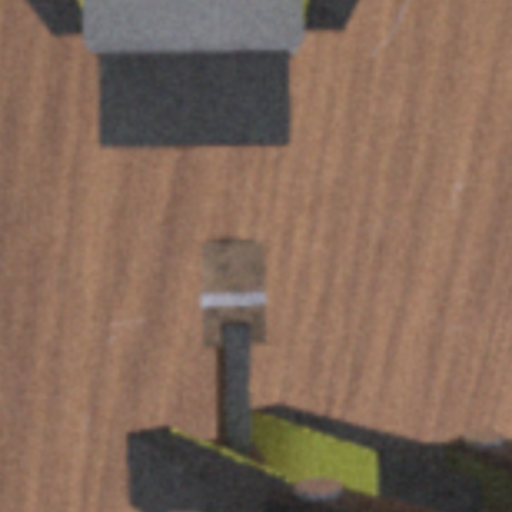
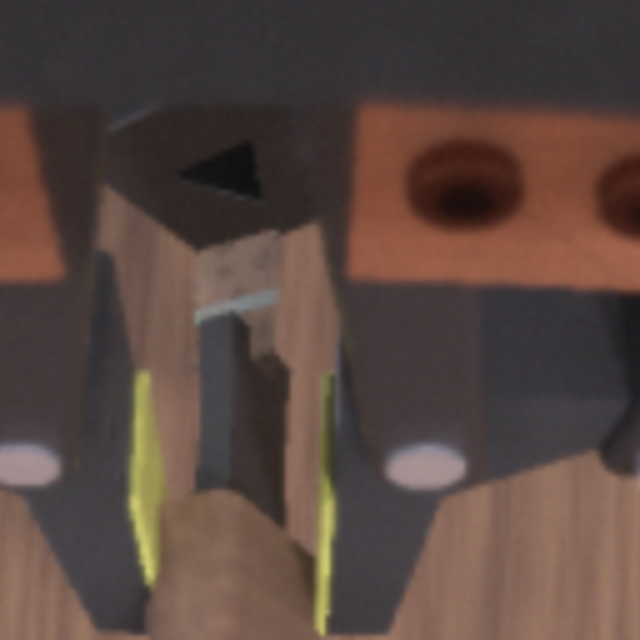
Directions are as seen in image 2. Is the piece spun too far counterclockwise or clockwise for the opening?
Clockwise
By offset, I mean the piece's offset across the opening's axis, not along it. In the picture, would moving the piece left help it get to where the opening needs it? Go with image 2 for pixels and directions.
Yes
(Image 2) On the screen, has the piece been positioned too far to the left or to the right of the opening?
It has been positioned too far to the right.
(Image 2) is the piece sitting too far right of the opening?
yes
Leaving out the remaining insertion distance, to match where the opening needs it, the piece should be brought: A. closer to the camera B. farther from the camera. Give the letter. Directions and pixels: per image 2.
B
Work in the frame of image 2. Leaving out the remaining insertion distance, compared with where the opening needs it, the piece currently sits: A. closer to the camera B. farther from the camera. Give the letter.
A
